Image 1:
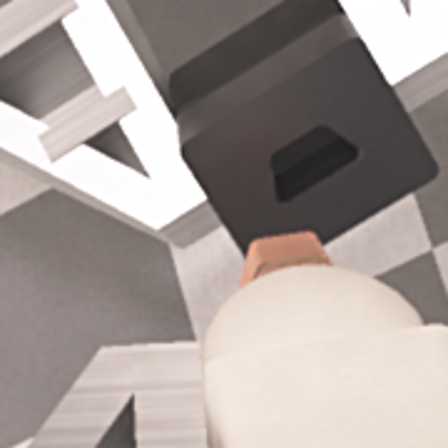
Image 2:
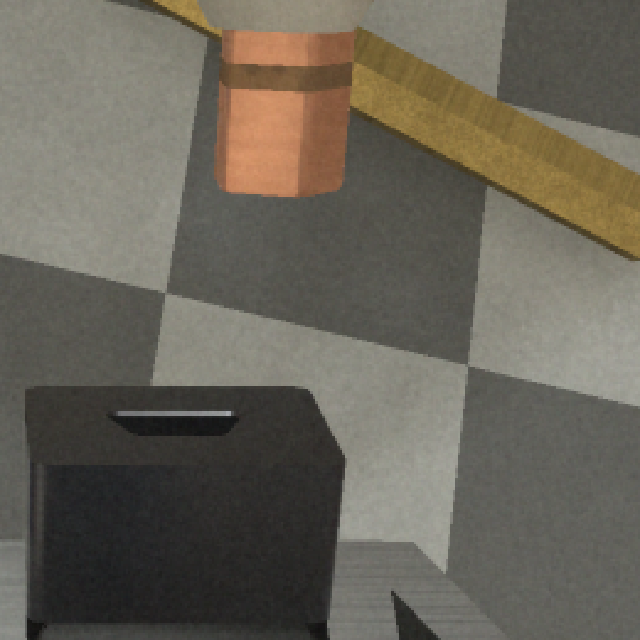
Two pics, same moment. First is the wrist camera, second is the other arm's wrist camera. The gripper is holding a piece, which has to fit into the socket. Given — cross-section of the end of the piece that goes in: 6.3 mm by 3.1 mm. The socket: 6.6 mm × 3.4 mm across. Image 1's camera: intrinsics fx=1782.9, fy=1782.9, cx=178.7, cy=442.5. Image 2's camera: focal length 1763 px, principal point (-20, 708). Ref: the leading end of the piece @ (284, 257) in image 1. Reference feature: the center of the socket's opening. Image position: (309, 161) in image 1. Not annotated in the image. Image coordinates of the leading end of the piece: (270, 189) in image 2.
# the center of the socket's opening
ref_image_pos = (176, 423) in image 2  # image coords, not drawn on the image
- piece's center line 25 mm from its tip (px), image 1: (334, 415)
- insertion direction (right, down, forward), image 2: [0.00, 0.88, 0.47]
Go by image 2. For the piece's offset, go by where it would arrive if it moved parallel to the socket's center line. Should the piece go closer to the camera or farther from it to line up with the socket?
Closer
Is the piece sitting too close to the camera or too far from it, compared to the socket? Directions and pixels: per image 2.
Too far
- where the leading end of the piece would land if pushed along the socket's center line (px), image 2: (252, 414)
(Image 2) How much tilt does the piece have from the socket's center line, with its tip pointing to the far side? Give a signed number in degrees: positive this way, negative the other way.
-1
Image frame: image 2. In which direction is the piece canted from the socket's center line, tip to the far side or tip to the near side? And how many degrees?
near side, 1 deg
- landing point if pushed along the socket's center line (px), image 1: (270, 206)
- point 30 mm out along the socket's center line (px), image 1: (365, 309)
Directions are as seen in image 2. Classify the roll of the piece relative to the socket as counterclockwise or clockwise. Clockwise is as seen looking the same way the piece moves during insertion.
clockwise
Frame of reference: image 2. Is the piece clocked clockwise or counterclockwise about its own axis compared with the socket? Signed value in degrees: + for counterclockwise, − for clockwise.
-24
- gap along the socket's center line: 11.1 mm
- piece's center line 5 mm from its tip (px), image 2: (277, 78)
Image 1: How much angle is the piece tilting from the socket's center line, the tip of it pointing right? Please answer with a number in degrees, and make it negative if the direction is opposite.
-1
